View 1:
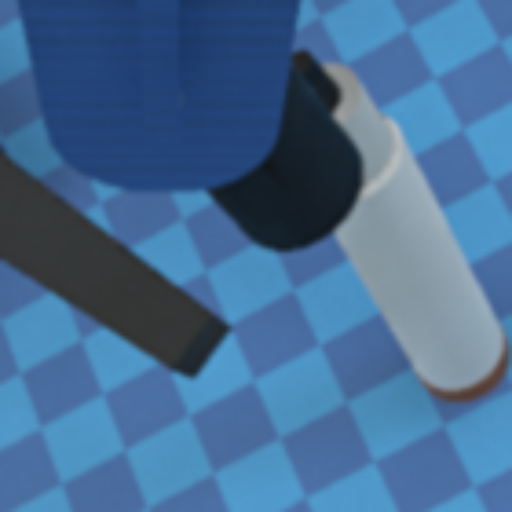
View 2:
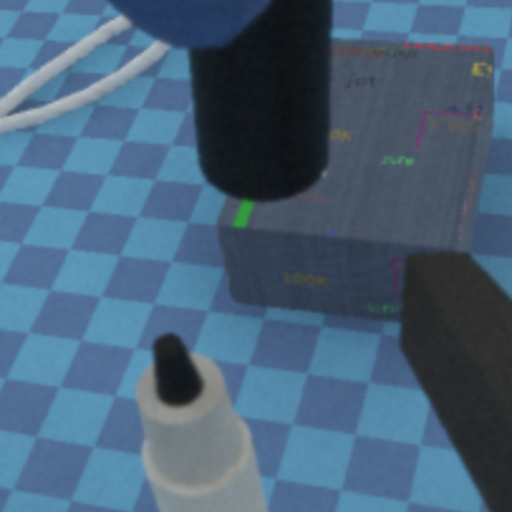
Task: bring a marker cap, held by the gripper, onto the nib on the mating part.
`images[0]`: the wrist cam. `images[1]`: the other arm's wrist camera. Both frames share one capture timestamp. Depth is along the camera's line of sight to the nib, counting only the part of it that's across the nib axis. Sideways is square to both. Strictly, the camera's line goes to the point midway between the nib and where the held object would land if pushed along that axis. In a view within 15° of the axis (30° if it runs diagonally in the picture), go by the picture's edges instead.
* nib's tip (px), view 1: (299, 61)
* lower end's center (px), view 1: (301, 190)
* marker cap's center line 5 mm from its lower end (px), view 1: (279, 164)
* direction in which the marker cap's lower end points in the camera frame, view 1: [0.47, 0.35, 0.81]
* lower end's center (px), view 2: (263, 155)
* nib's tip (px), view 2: (167, 345)
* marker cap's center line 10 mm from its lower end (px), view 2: (260, 85)
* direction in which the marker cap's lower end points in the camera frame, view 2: [0.06, 0.65, 0.75]
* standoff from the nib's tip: 7.3 mm
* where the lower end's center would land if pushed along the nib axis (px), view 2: (271, 204)
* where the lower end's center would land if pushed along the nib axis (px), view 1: (324, 229)

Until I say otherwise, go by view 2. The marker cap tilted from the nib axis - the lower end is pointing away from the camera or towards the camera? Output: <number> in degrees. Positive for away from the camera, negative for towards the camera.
4

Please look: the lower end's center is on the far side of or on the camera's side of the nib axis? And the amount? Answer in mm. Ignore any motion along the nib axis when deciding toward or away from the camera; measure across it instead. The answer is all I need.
16.5 mm to the far side

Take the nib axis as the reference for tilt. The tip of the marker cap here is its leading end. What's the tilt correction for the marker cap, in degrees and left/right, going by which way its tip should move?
5° right

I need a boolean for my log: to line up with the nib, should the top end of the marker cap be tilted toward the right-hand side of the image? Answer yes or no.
no
